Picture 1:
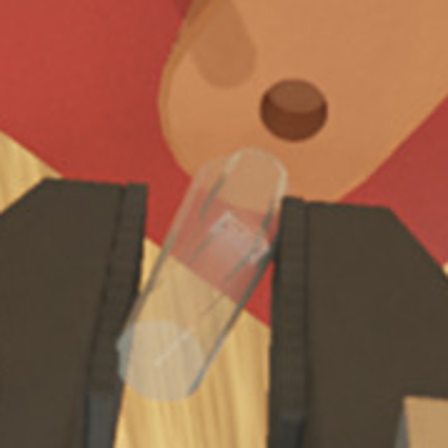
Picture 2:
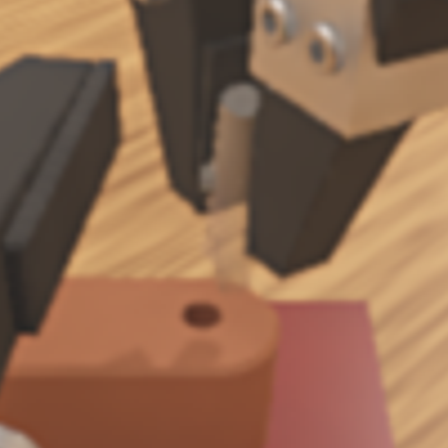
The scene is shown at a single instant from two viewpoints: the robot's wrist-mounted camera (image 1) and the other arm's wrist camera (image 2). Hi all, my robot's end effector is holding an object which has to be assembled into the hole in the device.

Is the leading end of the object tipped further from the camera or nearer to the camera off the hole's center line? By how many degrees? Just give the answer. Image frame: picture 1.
4° further
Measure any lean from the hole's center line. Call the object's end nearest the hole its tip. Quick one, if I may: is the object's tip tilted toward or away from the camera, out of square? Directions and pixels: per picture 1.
Away
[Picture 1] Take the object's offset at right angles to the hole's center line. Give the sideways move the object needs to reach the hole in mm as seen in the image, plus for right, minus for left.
+2 mm
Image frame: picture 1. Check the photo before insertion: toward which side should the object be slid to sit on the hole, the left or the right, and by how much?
The right, 2 mm
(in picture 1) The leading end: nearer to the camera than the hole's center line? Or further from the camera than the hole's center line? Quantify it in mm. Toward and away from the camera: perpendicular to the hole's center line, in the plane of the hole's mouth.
3 mm further
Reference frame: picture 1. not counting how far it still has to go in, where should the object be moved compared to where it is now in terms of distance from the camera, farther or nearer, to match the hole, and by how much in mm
nearer, 3 mm
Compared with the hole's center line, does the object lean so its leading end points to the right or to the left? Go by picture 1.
right
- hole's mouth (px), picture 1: (293, 110)
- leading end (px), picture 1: (255, 176)
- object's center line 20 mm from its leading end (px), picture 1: (203, 277)
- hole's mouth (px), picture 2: (201, 315)
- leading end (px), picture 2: (232, 280)
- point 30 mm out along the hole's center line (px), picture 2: (212, 141)
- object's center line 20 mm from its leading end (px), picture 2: (239, 175)
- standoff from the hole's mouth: 7 mm
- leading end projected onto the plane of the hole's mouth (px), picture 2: (229, 316)
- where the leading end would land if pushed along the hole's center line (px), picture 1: (263, 143)
